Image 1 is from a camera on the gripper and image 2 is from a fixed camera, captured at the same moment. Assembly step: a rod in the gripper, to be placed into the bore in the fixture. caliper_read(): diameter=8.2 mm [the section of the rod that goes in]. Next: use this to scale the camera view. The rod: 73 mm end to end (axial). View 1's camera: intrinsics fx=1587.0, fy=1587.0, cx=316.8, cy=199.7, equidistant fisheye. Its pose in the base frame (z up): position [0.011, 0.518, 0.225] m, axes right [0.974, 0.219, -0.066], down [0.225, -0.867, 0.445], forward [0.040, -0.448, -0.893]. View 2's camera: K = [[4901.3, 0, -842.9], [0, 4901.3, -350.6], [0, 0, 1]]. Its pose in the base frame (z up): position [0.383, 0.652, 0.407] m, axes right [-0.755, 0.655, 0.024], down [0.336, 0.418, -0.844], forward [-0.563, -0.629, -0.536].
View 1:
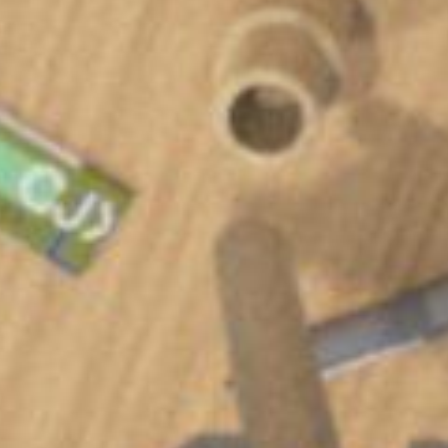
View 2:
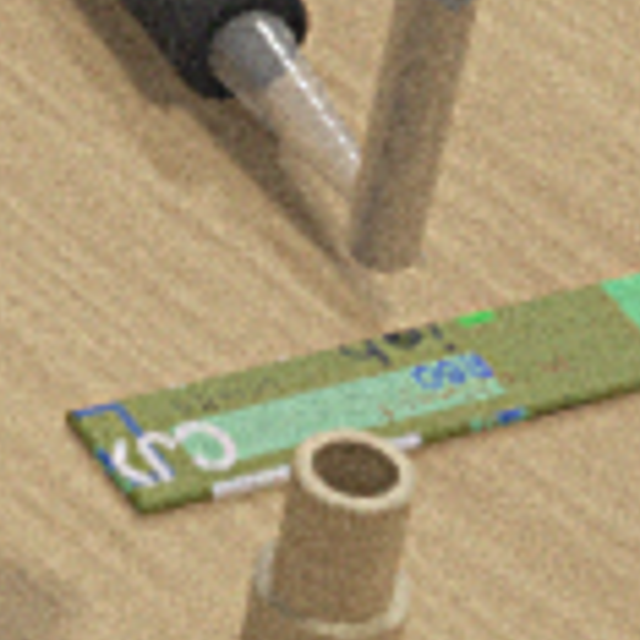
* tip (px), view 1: (249, 253)
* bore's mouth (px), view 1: (265, 119)
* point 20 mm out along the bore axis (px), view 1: (248, 190)
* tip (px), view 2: (381, 242)
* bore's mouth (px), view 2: (355, 468)
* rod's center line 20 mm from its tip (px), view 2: (409, 119)
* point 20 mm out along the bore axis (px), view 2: (383, 328)
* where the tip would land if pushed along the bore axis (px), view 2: (336, 468)
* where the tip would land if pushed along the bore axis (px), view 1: (276, 132)

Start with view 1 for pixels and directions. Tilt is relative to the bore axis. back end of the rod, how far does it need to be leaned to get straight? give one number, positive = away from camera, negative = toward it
+7°

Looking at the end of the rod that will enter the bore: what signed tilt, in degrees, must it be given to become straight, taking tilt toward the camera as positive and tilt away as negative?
7°

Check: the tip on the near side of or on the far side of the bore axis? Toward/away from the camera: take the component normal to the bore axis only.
far side

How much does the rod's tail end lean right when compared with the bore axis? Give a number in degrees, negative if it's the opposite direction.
10

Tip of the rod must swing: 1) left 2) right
2

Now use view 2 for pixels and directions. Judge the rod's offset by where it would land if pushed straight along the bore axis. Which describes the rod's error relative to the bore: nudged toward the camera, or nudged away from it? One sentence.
It's nudged toward the camera.

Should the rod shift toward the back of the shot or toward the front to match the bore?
Toward the back
